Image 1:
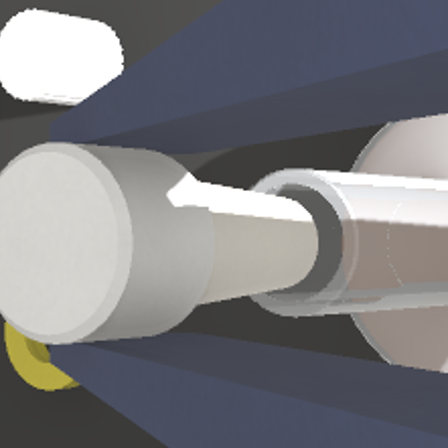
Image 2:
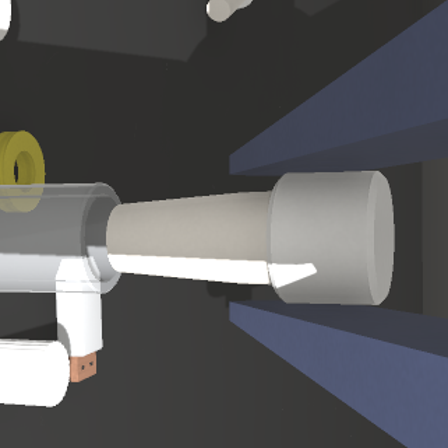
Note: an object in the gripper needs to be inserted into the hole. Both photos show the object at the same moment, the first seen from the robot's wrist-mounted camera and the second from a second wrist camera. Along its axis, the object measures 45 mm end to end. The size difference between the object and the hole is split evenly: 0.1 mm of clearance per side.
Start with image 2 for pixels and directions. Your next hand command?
It's lined up and straight, so slide it straight in.
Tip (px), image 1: (277, 242)
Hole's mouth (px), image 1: (290, 242)
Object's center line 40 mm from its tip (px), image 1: (75, 243)
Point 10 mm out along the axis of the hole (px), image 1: (247, 242)
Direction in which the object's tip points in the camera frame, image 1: [0.67, 0.00, 0.75]
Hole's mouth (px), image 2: (104, 238)
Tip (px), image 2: (120, 238)
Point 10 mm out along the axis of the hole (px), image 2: (158, 238)
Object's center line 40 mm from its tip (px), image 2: (353, 237)
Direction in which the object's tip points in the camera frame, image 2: [-0.94, 0.00, 0.34]
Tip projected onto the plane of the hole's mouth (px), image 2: (105, 238)
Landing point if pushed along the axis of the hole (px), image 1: (290, 242)
